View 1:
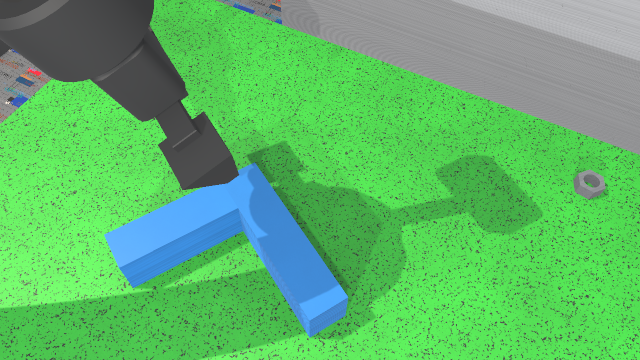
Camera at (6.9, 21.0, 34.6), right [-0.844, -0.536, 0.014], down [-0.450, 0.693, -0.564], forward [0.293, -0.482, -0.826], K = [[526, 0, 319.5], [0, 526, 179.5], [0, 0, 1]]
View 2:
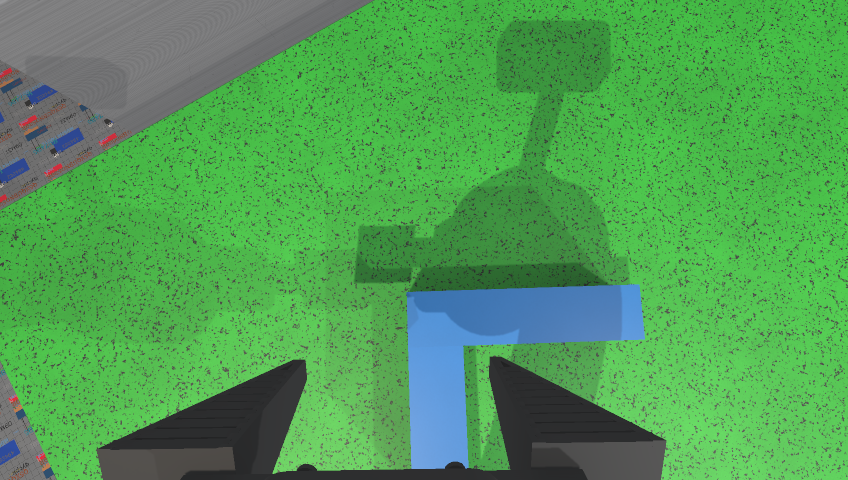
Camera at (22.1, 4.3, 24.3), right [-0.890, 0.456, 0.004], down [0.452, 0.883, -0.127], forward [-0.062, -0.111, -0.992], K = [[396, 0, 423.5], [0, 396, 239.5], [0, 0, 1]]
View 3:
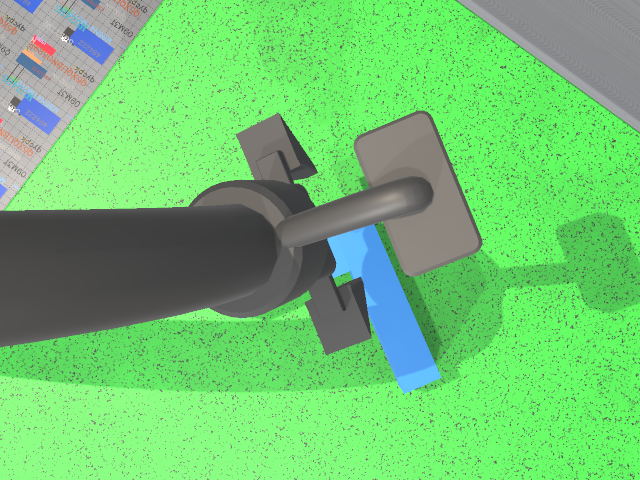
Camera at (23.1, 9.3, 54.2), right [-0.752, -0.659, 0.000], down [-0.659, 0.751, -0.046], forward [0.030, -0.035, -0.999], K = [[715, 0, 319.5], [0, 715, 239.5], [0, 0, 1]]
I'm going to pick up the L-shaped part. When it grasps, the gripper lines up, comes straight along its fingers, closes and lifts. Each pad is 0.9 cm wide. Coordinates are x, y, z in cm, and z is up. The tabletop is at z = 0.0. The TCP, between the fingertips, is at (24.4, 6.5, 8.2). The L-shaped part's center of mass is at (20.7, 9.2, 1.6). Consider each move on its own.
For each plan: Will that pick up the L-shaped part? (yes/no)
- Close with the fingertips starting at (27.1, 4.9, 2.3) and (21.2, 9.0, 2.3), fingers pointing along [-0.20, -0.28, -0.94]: yes
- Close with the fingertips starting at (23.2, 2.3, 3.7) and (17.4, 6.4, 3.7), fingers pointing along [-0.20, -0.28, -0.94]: no
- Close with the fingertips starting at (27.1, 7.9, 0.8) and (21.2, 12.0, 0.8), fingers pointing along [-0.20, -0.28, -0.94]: yes
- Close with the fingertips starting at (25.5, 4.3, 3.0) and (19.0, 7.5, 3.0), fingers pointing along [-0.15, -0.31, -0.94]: no
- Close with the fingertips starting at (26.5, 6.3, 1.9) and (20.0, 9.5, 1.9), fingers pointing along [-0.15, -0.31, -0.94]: yes
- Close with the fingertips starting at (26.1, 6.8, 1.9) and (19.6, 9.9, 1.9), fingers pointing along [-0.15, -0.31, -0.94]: yes
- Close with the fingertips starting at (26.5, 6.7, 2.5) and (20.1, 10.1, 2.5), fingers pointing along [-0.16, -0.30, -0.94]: yes
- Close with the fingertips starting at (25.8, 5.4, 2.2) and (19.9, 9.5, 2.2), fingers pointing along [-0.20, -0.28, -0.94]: yes
